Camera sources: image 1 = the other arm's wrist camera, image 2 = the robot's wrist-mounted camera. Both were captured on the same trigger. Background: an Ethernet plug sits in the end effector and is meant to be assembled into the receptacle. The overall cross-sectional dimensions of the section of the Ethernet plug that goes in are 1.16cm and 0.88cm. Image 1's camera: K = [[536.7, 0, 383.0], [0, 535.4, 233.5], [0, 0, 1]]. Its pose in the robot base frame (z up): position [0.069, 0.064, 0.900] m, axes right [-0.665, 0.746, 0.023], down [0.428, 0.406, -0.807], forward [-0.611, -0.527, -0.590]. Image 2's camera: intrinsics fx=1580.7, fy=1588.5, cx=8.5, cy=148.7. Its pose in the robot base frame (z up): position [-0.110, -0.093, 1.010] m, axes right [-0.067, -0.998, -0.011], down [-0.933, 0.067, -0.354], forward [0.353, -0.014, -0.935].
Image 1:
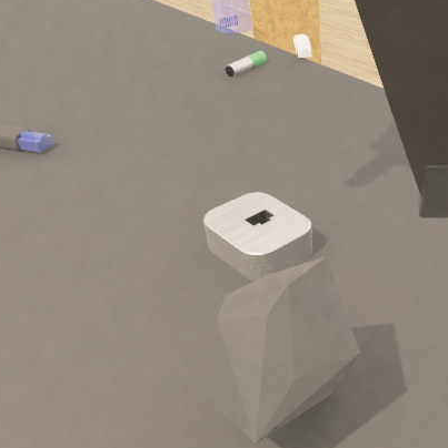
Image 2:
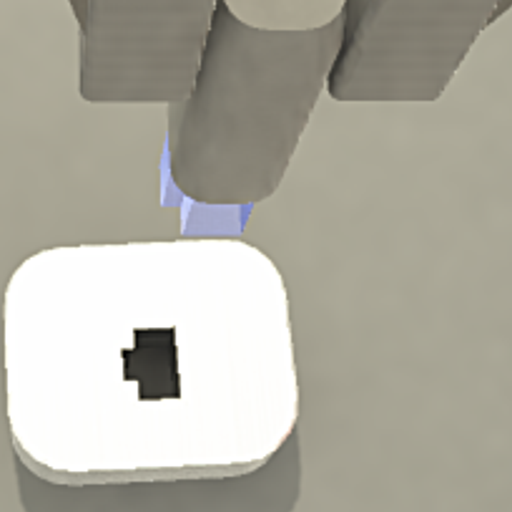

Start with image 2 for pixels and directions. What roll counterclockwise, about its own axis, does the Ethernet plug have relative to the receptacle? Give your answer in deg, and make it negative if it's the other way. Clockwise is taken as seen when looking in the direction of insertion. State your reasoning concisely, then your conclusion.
Across its tip, its midline runs from [170, 186] to [247, 186]
Matched to the receptacle, that would run from [170, 188] to [247, 184]
So it's rolled about 3° clockwise
Answer: -3

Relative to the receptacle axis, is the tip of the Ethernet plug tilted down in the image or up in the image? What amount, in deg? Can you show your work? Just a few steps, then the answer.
Tip at [208, 186]
30 mm back along its center line: [242, 82]
If it were straight, that would be at [242, 82]
The difference has a component of 0.0 px down in the image
At about 9.69 px/mm, that's 0.0 / 9.69 = 0.0 mm
Its top leans asin(0.0 / 30) = 0° that way
Answer: 0°
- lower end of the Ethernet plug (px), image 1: [234, 29]
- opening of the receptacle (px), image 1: [259, 217]
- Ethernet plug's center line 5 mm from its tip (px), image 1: [232, 16]
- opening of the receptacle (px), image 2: [157, 363]
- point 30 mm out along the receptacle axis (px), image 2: [172, 316]
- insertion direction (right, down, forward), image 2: [0.01, 0.35, 0.94]
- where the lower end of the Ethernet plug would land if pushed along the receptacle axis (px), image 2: [152, 363]
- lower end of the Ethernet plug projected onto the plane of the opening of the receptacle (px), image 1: [260, 218]

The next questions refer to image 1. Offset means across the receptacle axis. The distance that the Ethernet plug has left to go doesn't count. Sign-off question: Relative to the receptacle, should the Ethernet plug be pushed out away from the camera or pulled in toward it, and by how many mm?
Out away from the camera, 0.7 mm

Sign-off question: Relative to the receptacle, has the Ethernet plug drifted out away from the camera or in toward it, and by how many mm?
In toward the camera, 0.7 mm
